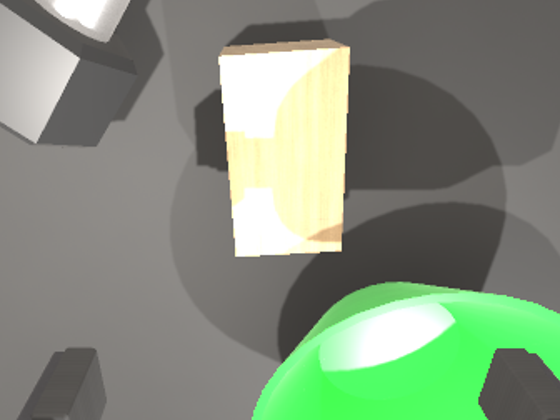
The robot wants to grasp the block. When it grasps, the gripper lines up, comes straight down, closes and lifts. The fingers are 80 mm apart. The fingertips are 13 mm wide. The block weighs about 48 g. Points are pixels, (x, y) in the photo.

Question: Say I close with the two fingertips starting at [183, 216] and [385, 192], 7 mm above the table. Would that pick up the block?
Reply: Yes.
